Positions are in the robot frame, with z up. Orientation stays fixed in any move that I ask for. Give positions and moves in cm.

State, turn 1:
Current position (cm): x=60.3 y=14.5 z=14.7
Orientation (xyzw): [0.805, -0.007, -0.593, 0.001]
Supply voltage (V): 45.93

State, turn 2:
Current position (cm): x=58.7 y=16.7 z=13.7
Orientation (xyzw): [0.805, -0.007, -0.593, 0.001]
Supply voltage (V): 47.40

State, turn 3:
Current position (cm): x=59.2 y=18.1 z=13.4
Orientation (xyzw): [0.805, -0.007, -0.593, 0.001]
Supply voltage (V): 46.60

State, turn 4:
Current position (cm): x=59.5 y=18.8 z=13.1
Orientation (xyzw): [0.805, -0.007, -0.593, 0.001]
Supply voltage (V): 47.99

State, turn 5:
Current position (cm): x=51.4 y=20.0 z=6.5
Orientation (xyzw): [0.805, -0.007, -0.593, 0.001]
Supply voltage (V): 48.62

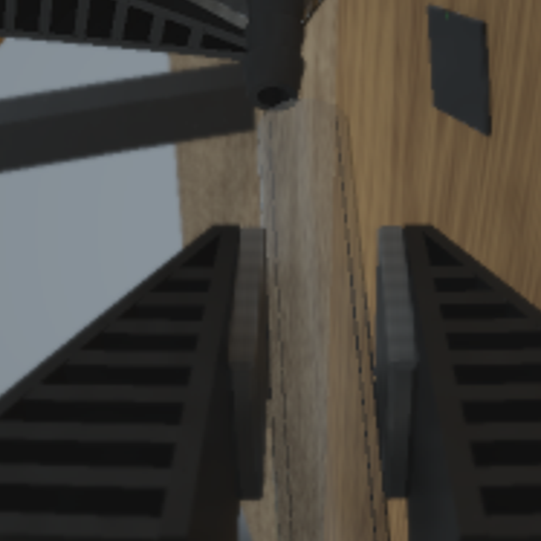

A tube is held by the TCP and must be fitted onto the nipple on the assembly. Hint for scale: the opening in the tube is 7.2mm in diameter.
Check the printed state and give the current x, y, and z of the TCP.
x=51.4 y=20.0 z=6.5
